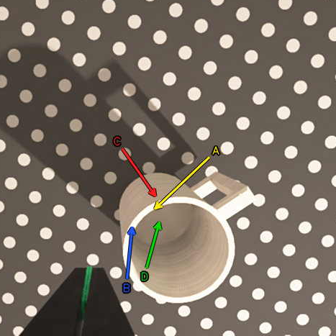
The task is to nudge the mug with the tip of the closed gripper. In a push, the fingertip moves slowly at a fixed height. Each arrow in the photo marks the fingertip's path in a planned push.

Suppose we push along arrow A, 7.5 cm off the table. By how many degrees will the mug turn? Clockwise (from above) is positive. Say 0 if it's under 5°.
-30
